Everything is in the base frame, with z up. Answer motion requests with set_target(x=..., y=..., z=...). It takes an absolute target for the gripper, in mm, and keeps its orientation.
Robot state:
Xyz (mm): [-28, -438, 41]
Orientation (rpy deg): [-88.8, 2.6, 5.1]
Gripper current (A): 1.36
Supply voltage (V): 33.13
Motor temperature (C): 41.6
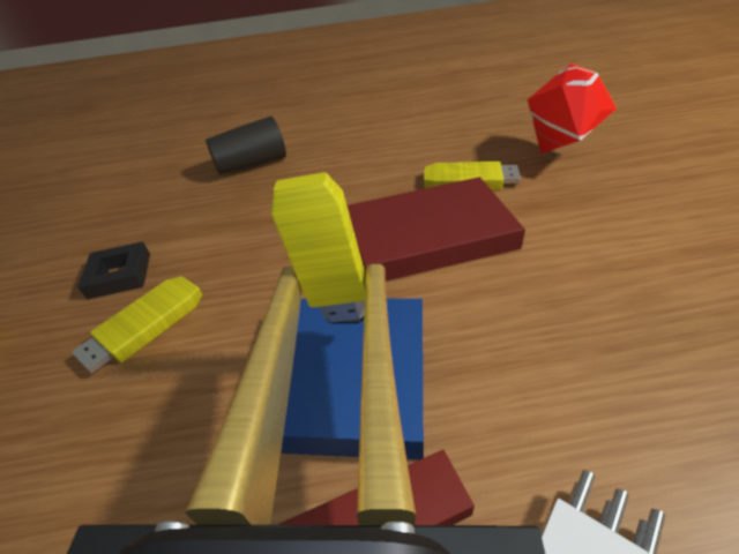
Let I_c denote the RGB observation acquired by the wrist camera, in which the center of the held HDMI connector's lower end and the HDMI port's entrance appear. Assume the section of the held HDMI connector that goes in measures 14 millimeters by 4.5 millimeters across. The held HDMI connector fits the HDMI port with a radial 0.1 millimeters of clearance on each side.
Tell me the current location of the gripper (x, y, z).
[-28, -438, 41]
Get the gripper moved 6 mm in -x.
set_target(x=-34, y=-438, z=41)
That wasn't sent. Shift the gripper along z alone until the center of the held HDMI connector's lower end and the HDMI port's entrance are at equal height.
set_target(x=-28, y=-438, z=29)
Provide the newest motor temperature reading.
41.6 C
